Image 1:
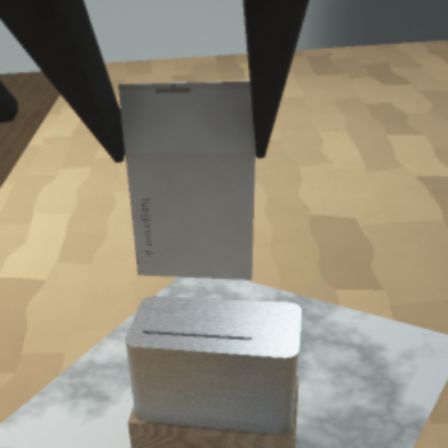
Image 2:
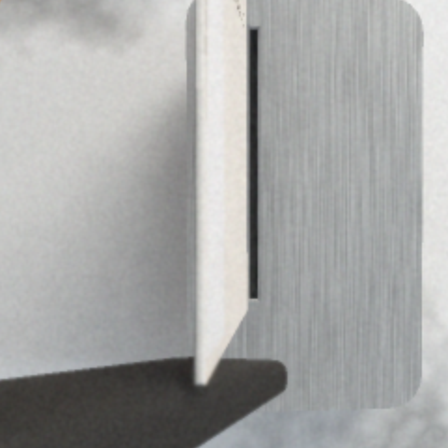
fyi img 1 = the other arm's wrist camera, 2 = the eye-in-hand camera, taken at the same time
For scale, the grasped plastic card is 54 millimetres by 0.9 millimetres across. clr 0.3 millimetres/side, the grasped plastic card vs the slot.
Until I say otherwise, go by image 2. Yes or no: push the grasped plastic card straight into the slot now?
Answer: Yes. It's lined up and straight, so guide it straight in.
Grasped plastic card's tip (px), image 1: (193, 277)
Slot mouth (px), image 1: (196, 335)
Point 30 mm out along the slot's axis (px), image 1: (194, 283)
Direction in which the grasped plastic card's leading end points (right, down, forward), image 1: [0.07, 0.78, 0.62]
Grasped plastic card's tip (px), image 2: (244, 154)
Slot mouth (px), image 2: (253, 164)
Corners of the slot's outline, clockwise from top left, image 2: (249, 32), (257, 32), (257, 295), (249, 295)
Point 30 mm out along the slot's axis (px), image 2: (246, 155)
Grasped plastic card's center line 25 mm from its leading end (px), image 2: (235, 143)
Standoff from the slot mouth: 33 mm
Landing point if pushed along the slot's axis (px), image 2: (252, 164)
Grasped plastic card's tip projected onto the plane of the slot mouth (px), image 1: (196, 335)
